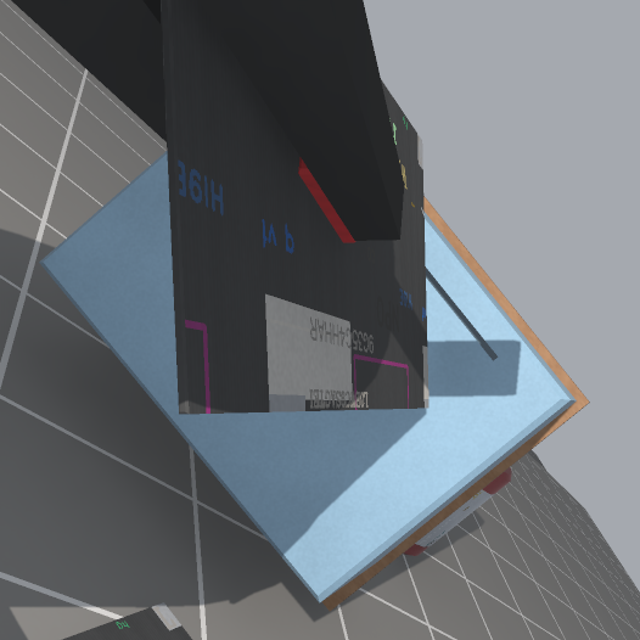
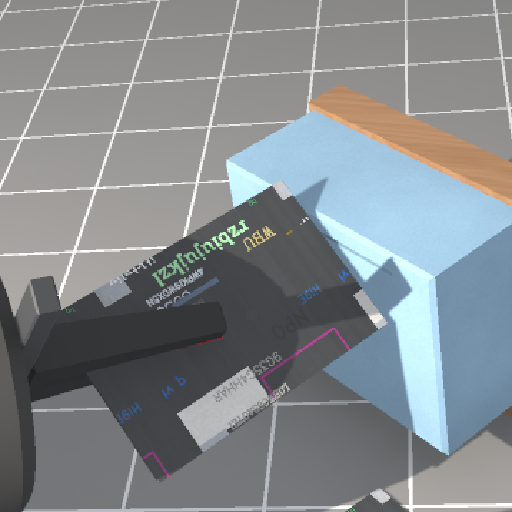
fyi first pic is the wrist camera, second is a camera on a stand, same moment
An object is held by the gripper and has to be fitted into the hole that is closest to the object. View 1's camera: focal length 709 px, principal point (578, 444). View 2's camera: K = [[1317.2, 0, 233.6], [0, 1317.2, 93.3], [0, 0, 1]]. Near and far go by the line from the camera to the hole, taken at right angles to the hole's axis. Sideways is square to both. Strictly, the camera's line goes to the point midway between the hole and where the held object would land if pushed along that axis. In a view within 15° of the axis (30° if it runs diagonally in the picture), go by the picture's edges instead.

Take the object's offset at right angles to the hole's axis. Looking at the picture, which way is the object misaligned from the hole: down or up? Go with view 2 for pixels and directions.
Down
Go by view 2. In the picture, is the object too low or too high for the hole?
It's too low in the picture.
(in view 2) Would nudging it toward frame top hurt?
No
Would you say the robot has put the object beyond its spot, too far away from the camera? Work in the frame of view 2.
No
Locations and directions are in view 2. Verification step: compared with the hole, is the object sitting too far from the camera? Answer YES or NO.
NO
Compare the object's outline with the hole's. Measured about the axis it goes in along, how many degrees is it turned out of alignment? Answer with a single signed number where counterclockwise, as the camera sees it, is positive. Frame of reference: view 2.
-38 degrees
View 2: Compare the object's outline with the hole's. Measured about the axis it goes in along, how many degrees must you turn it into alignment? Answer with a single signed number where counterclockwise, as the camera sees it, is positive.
+38 degrees
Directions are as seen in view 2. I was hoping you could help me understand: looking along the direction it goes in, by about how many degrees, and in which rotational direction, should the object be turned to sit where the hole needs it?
38° counterclockwise
